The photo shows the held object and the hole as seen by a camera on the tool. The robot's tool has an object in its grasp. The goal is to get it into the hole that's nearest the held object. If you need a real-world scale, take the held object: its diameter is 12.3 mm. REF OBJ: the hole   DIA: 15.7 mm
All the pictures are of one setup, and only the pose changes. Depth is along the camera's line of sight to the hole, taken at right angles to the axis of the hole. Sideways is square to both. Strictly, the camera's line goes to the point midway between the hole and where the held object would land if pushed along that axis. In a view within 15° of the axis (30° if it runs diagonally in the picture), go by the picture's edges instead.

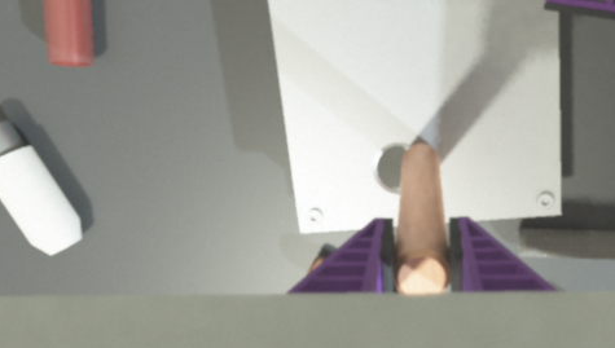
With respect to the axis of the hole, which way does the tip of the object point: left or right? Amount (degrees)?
Left, 1°
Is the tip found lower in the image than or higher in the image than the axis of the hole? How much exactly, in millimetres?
Higher, 3 mm
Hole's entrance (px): (399, 168)
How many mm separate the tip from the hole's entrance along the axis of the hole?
Can't tell exactly from nearly end-on: about 0 to 10 mm. A look from the side would help.

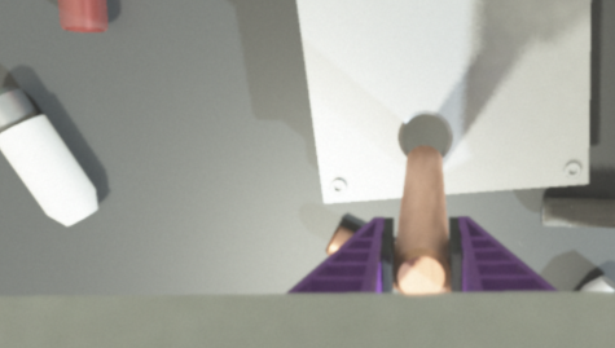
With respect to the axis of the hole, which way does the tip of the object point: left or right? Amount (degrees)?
Right, 1°
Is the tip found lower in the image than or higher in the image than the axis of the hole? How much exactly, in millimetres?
Lower, 8 mm
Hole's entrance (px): (425, 137)
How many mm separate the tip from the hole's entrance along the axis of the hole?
Can't tell exactly from nearly end-on: about 0 to 10 mm. A look from the side would help.

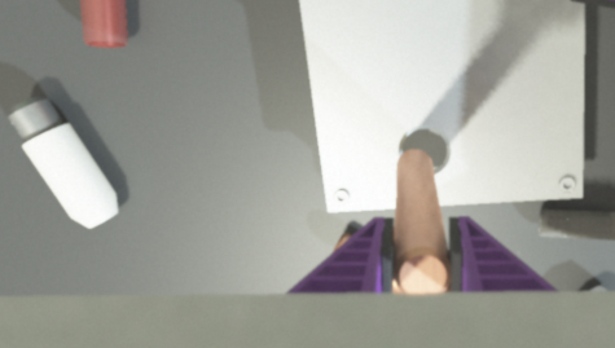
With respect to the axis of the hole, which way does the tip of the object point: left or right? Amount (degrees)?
Left, 4°
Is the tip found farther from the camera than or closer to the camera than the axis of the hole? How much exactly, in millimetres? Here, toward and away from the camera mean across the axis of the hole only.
Farther, 4 mm
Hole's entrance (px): (424, 151)
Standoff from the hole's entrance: 8 mm

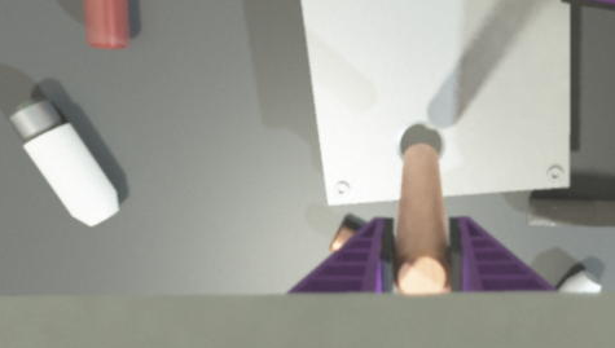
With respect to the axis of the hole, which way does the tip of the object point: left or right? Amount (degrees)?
0°
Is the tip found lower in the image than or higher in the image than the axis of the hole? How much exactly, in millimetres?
0 mm
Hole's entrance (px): (420, 145)
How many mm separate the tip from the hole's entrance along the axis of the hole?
Can't tell exactly from nearly end-on: about 6 to 31 mm. A look from the side would help.

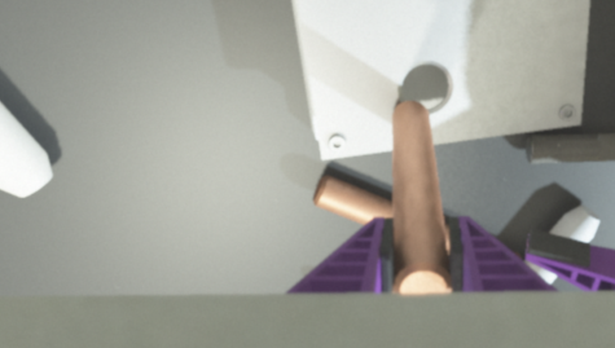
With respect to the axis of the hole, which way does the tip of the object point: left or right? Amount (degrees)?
Right, 8°
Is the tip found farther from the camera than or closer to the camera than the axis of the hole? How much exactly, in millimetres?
Farther, 5 mm
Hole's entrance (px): (425, 88)
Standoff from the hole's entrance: 2 mm

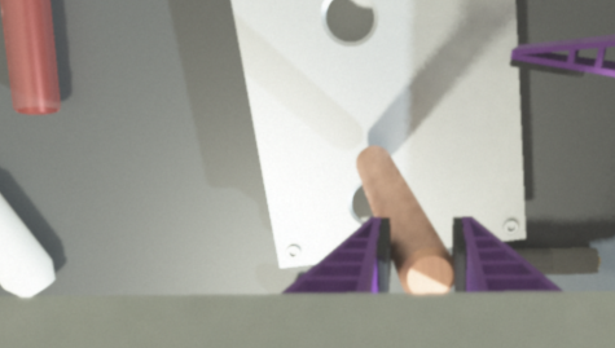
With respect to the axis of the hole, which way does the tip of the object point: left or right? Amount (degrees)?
Left, 7°
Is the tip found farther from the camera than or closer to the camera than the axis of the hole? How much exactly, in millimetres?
Closer, 17 mm
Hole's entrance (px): (373, 203)
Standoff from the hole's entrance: 9 mm

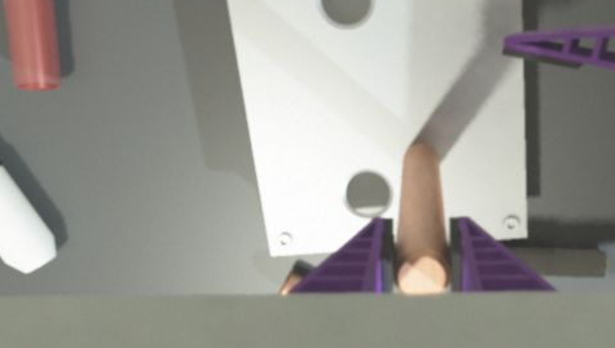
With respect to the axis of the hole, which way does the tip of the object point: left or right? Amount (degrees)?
0°
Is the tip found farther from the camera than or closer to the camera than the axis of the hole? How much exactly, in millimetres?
Closer, 14 mm
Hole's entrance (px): (367, 194)
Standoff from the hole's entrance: 0 mm

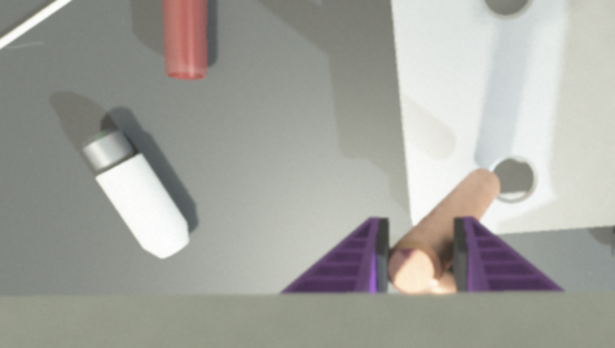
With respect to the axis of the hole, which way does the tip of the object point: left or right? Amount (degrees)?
Right, 12°
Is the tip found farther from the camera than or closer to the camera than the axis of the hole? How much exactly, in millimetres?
Closer, 6 mm
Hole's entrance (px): (512, 179)
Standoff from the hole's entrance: 12 mm
